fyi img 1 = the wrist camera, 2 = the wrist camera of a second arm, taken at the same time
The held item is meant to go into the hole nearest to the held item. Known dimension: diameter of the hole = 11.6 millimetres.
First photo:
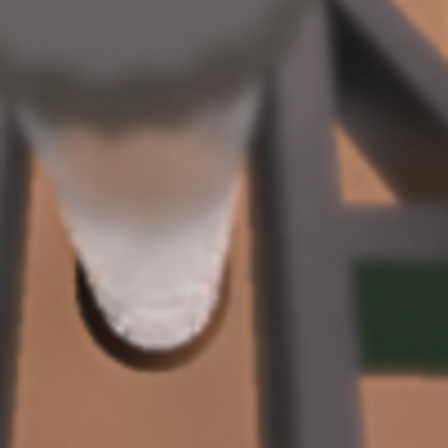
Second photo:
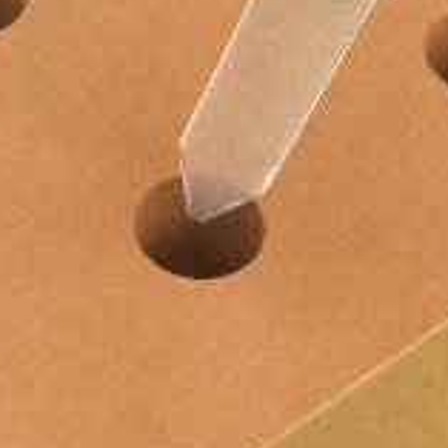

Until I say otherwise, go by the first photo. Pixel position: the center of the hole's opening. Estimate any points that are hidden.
(153, 279)

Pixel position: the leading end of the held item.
(158, 288)

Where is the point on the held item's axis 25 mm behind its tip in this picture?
(154, 245)

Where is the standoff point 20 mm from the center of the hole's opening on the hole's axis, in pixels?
(226, 264)

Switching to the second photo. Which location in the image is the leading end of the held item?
(198, 211)

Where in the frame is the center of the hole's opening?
(199, 226)

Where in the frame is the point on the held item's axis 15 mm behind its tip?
(255, 105)

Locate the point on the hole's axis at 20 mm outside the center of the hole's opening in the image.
(216, 72)

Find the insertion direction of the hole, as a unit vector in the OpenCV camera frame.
[-0.03, 0.64, 0.77]

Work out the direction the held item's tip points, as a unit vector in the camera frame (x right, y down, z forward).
[-0.27, 0.60, 0.76]

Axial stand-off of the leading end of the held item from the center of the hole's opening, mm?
1.3 mm

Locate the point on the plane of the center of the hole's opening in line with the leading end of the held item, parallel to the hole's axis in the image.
(197, 220)

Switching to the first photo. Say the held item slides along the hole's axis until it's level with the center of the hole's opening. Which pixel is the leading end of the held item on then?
(154, 289)

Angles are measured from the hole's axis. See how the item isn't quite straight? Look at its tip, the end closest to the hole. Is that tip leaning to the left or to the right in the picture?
Right

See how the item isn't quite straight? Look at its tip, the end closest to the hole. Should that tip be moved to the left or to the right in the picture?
Left

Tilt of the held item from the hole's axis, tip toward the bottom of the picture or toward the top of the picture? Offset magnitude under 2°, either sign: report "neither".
Down

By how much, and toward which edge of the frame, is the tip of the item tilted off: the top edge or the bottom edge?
3° toward the bottom edge

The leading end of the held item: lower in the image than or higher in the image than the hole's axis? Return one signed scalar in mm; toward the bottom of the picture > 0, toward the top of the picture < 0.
+0.6

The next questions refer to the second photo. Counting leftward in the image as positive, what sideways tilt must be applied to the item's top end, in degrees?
14°

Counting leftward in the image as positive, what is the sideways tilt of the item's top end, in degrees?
-14°
